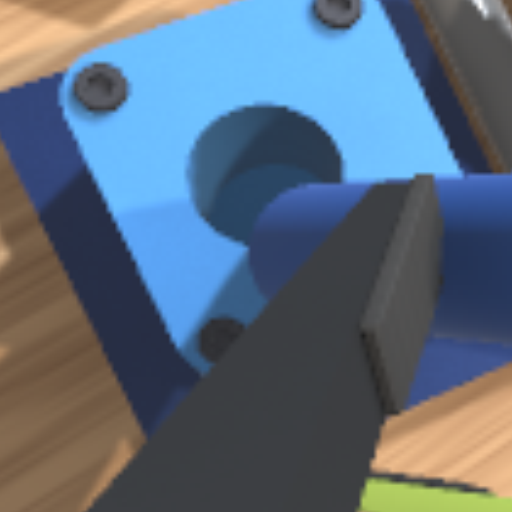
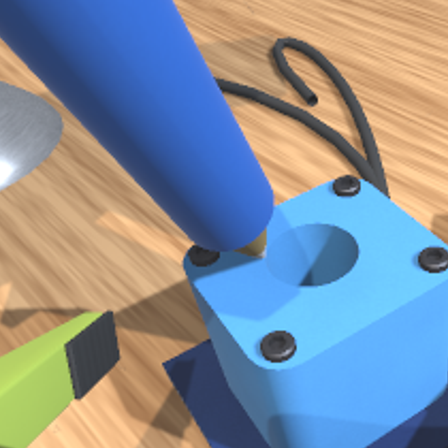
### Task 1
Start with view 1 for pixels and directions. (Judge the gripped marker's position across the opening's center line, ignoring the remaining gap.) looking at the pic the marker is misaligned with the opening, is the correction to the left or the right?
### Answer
to the right
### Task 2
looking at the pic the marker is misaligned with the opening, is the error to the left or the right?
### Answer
to the left
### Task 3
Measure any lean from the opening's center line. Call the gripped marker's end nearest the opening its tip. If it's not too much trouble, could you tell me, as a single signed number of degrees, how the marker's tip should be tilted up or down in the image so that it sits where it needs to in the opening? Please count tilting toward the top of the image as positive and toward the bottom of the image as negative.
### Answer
-7.3°
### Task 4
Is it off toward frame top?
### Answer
No
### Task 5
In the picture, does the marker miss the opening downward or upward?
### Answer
It misses downward in the picture.
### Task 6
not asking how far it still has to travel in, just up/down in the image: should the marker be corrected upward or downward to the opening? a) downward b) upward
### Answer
b
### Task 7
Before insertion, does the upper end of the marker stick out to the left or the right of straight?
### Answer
right
